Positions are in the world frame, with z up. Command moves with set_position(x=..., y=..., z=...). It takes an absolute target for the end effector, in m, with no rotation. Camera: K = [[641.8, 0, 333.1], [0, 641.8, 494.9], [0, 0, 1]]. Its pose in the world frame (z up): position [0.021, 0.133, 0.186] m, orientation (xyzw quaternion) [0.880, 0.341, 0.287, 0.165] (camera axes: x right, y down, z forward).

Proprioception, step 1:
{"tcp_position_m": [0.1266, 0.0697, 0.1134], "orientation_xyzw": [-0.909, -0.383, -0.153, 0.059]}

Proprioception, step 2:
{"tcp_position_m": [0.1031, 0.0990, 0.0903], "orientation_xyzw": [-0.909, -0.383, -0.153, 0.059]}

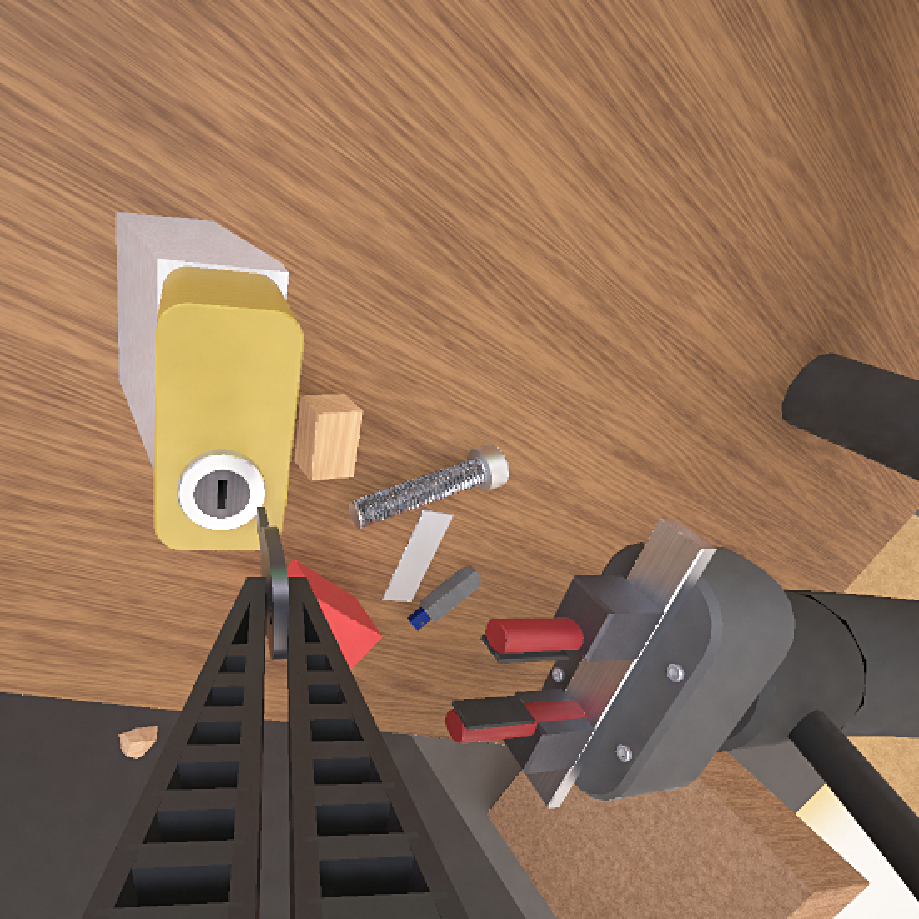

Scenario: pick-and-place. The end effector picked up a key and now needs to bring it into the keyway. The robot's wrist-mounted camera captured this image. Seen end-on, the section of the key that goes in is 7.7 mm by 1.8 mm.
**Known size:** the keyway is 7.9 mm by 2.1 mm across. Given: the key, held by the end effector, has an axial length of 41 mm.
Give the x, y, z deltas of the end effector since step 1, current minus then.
[-0.0235, 0.0293, -0.0231]

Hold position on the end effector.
set_position(x=0.1031, y=0.0990, z=0.0903)

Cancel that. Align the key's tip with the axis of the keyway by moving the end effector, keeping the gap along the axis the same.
set_position(x=0.0964, y=0.0941, z=0.0885)
